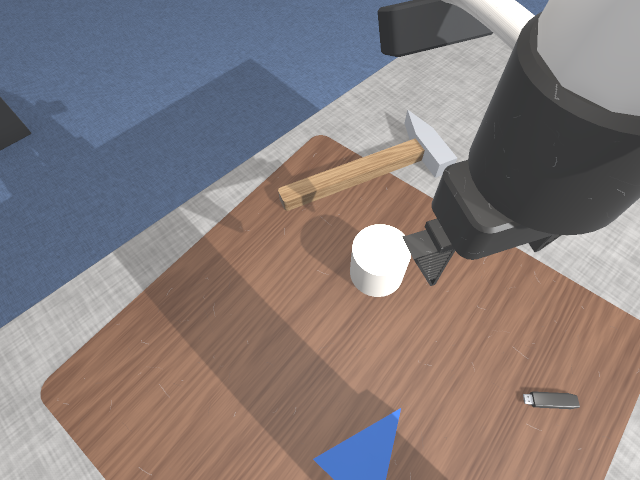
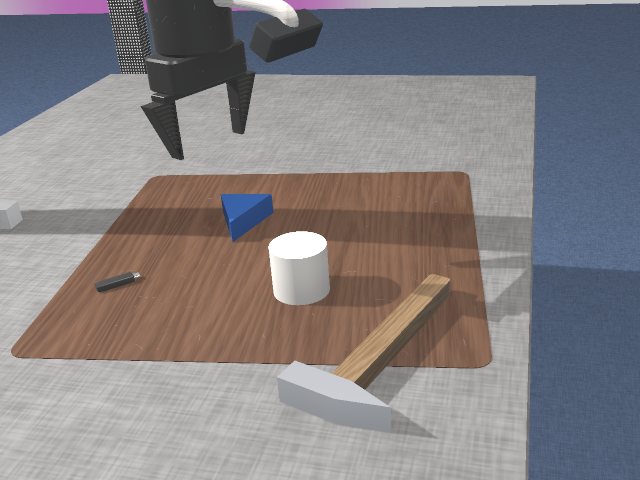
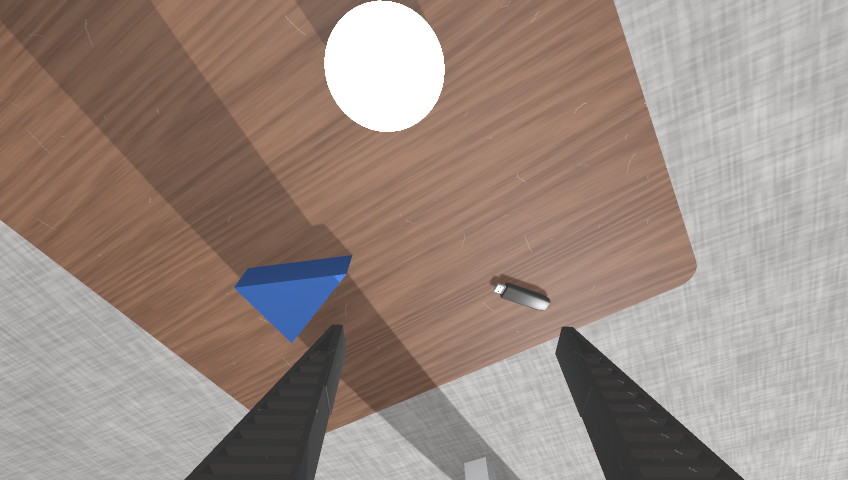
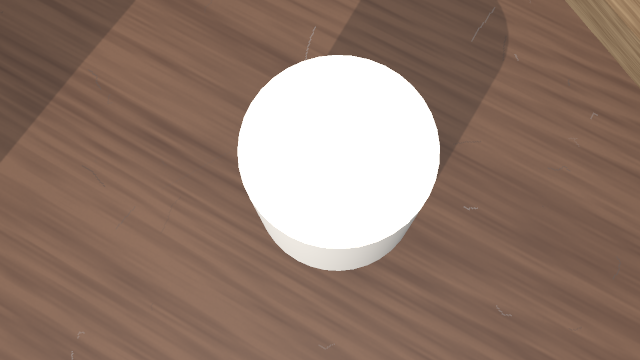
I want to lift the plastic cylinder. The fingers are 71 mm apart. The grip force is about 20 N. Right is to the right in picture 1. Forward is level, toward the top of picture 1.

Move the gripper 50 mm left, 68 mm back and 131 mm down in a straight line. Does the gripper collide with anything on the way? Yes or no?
No
